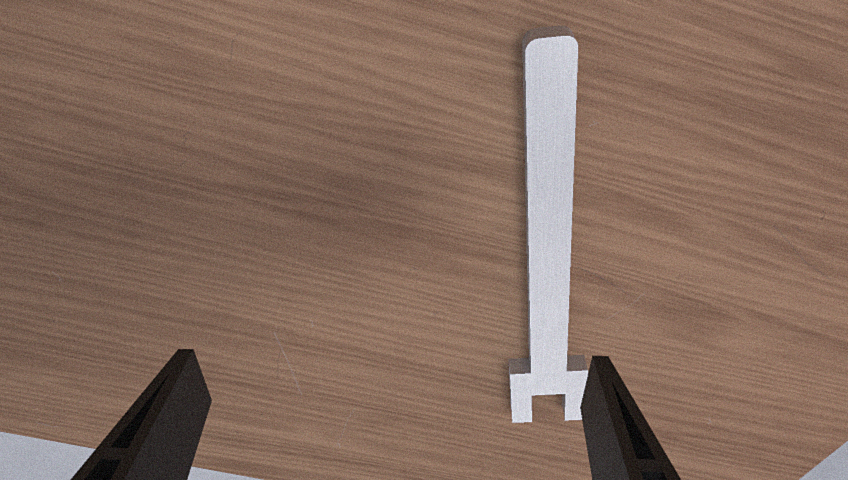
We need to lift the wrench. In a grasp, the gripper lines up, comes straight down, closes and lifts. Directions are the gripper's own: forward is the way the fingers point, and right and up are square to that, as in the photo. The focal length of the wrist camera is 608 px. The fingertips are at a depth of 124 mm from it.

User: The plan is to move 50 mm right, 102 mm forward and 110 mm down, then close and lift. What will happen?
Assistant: It's held firmly, and lifts cleanly.
